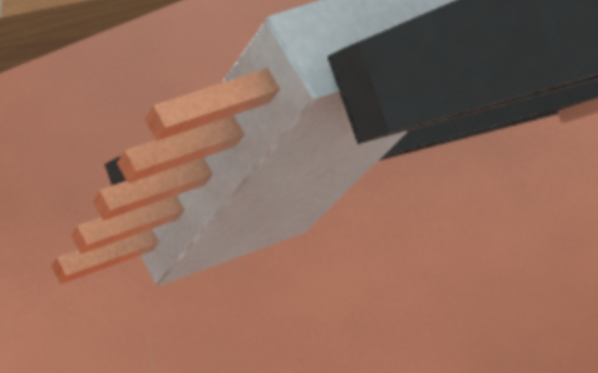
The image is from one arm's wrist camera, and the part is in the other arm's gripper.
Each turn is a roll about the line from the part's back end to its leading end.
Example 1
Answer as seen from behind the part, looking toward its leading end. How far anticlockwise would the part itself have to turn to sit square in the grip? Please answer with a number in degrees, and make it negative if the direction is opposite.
18

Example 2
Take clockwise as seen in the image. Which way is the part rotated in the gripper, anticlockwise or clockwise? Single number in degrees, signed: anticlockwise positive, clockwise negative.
18
